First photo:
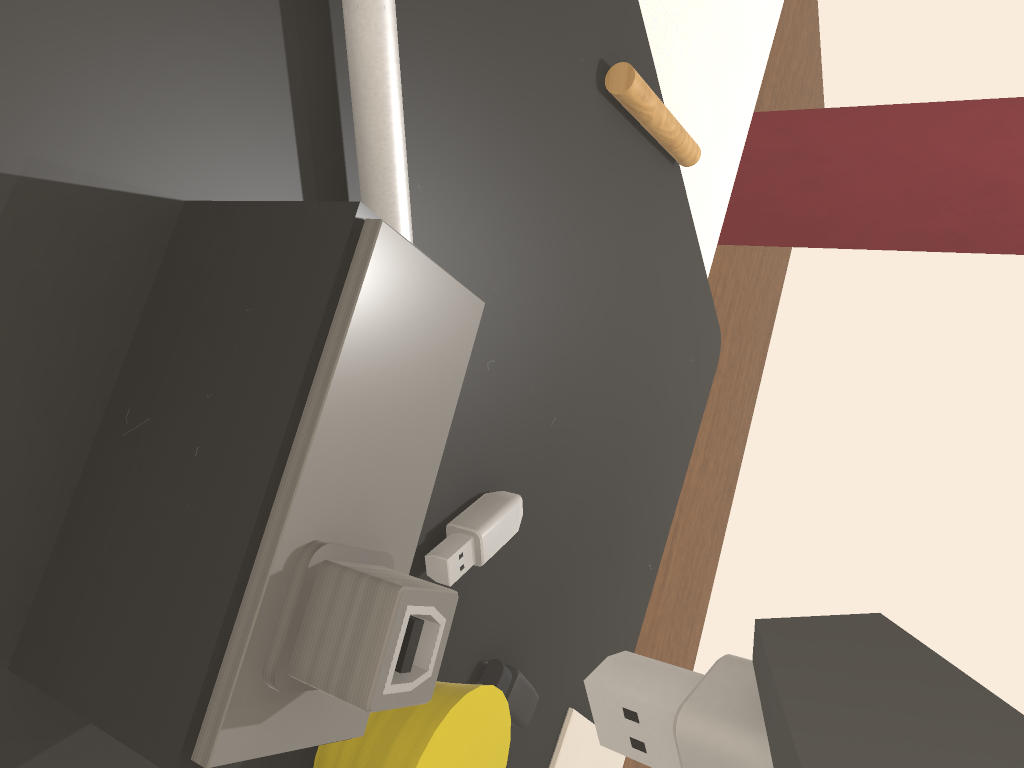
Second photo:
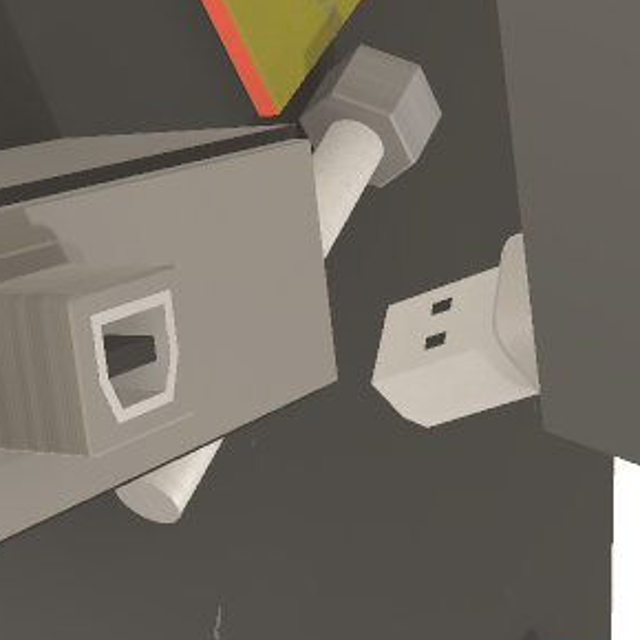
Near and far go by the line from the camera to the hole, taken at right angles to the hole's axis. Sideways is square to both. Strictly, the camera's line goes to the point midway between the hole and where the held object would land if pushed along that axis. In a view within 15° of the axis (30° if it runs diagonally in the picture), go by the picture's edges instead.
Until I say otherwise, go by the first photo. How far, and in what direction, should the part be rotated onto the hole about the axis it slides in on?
37 degrees clockwise
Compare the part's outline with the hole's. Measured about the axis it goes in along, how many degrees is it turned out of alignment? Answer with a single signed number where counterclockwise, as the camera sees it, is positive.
+37 degrees
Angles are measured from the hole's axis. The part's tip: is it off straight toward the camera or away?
Away, by 18°.
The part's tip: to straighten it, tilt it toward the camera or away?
Toward, by 18°.
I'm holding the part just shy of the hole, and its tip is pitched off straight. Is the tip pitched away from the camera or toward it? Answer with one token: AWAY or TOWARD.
AWAY
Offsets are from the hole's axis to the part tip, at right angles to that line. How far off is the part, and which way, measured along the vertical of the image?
3 mm toward the top
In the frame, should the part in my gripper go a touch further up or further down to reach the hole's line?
down
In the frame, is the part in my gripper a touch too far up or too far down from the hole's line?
up
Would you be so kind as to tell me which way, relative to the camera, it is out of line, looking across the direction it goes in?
Away from the camera
